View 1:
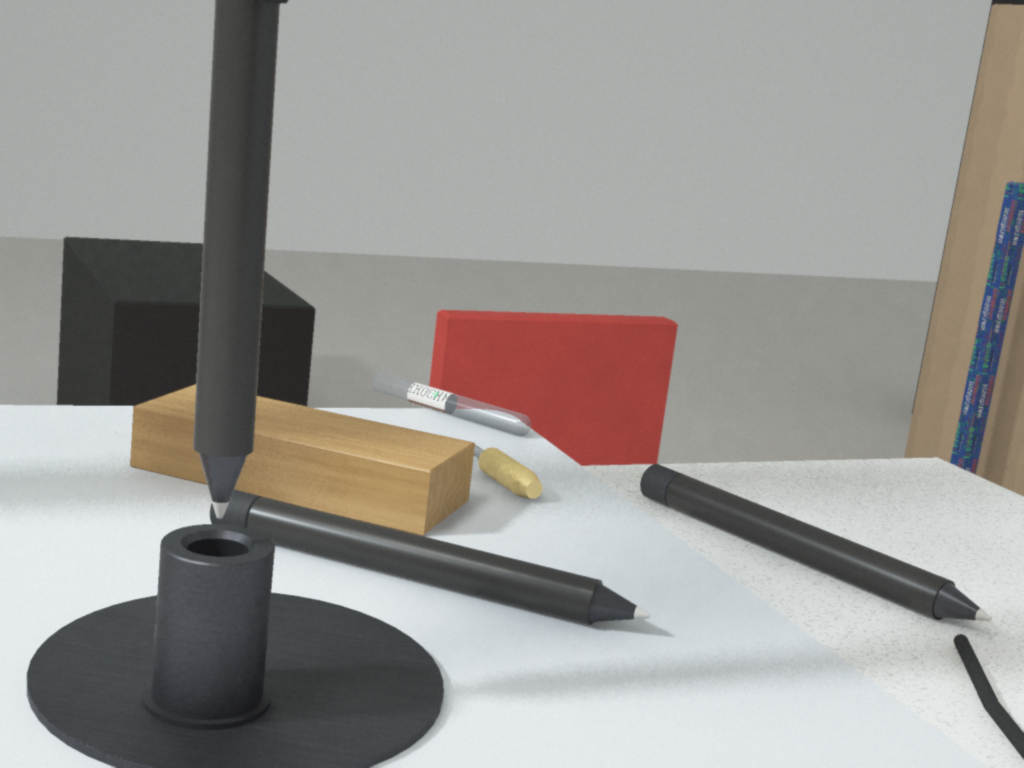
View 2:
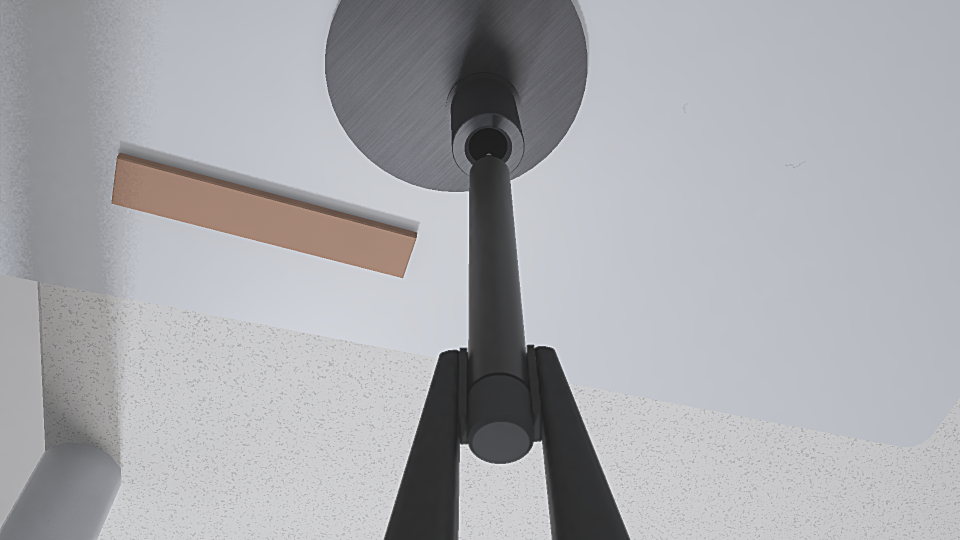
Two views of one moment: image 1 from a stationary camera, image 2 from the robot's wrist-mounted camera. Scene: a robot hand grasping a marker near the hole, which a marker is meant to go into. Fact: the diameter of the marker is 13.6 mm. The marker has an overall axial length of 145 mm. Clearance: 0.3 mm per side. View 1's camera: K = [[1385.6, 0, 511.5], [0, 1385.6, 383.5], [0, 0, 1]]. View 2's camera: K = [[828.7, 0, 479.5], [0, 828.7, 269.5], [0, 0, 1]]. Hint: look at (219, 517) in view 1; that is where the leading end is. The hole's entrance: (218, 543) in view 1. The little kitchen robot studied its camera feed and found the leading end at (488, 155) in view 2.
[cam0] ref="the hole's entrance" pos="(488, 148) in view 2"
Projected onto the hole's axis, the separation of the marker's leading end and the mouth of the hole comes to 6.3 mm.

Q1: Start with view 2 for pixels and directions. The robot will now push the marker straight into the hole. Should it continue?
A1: Yes. It's lined up and straight, so slide it straight in.
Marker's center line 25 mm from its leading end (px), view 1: (225, 413)
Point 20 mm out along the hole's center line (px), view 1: (224, 461)
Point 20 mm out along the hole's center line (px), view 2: (491, 171)
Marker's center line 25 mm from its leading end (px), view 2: (490, 186)
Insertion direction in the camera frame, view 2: [-0.04, -0.52, 0.85]
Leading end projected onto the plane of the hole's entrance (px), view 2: (487, 148)
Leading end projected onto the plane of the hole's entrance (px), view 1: (217, 542)
